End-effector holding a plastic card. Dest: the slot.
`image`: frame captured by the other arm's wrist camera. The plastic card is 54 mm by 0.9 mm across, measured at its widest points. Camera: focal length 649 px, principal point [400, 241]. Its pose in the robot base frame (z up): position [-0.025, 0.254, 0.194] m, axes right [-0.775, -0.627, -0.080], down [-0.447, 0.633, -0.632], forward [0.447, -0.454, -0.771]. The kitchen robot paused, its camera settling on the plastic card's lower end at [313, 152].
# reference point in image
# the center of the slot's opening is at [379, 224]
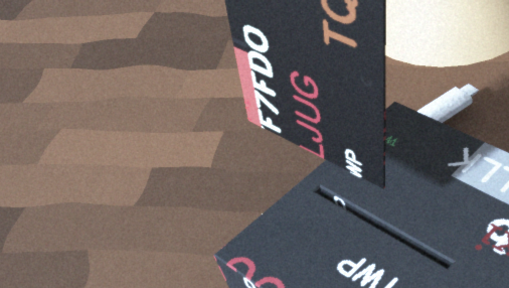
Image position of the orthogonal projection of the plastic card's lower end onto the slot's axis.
[372, 181]
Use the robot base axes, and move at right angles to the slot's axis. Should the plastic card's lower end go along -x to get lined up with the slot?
Yes
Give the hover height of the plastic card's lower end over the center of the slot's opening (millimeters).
20
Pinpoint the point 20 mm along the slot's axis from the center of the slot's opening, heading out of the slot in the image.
[372, 180]
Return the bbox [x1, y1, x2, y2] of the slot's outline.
[314, 186, 452, 267]
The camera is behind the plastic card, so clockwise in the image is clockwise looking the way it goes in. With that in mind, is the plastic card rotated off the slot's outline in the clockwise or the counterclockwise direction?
It's rotated off in the counterclockwise direction.
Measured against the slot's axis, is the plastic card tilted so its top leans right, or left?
Right
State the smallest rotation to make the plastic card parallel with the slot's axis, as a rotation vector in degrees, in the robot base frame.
[-4, 4, 0]
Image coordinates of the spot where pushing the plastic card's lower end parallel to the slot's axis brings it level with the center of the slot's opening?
[324, 195]
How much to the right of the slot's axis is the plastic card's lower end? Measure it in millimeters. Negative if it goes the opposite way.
-16
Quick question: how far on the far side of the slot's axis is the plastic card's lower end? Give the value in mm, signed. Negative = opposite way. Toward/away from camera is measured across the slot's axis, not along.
17
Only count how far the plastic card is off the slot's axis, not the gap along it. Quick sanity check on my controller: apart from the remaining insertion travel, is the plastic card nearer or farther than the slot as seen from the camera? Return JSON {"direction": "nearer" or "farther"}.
{"direction": "farther"}
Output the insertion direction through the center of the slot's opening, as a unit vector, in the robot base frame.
[0.00, 0.00, -1.00]
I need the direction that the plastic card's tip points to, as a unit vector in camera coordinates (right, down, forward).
[-0.02, 0.65, 0.76]
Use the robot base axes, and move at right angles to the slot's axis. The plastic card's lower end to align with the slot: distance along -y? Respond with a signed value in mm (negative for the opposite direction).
1
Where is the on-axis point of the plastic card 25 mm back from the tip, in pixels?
[306, 86]
